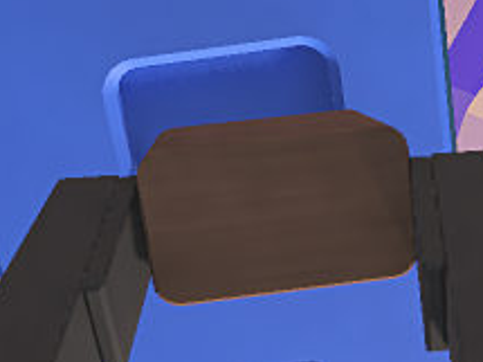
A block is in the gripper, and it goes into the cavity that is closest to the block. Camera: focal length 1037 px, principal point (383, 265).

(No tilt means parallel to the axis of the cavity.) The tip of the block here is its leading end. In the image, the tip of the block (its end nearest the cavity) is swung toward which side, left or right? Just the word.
left
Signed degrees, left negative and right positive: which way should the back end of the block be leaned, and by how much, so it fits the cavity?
-2°
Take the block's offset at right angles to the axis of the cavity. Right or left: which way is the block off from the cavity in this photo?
It's off to the right.
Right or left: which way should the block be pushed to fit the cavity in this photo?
It should be pushed to the left.
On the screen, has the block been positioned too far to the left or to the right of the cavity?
It has been positioned too far to the right.
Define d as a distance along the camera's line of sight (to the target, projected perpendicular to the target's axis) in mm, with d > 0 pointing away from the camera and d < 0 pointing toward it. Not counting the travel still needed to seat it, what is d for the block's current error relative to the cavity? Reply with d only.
3.0
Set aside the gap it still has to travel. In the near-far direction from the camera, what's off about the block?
It's too far from the camera.
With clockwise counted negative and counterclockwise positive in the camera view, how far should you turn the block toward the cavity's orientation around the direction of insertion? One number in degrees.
+3°
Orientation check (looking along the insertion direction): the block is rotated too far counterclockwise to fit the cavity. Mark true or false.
False
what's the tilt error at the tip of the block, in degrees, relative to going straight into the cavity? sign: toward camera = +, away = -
-13°
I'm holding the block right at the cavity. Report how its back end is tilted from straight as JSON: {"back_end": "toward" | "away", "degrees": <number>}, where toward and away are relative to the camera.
{"back_end": "toward", "degrees": 13}
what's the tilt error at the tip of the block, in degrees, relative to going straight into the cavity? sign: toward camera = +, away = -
-13°
